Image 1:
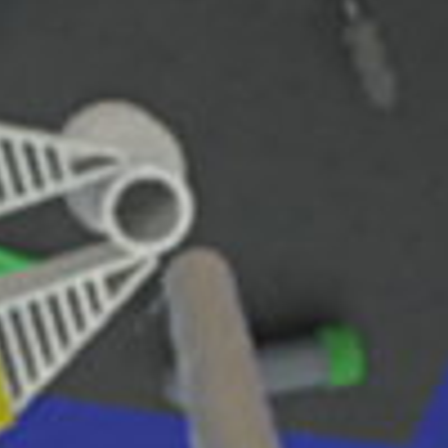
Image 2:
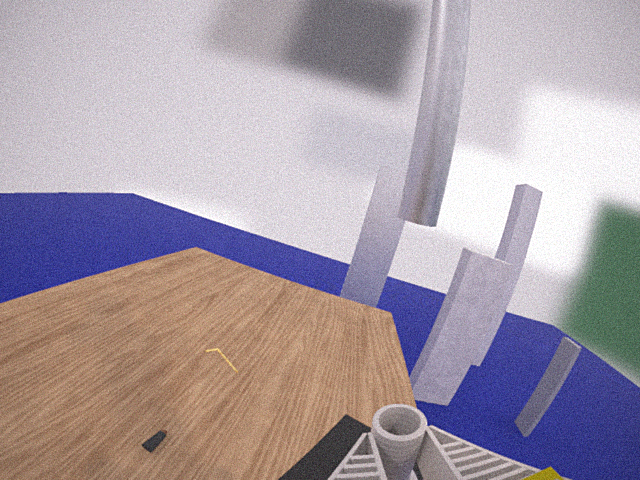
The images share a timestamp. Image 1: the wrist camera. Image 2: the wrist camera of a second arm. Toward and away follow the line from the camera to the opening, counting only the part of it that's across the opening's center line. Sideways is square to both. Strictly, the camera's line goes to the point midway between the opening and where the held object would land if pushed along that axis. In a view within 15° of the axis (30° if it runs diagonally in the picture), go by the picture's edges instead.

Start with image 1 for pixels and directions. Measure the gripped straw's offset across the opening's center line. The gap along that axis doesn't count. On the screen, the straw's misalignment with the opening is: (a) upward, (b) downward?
(a) upward
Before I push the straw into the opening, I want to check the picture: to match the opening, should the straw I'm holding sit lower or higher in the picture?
lower
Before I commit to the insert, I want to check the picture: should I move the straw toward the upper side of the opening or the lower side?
Move it toward the lower side in the picture.
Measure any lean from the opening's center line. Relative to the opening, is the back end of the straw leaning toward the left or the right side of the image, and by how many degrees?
Toward the left side, 3 degrees
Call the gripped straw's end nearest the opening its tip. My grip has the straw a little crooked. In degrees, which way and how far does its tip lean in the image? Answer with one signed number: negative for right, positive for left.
-3°
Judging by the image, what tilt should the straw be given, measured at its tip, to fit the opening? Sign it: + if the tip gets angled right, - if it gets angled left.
-3°
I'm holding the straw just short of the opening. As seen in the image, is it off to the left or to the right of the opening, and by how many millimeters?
To the left, 1.1 mm
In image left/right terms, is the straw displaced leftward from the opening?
Yes
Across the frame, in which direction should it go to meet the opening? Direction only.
right
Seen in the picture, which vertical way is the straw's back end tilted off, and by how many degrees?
Down, 12°
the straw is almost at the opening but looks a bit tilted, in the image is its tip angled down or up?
its tip is angled up.
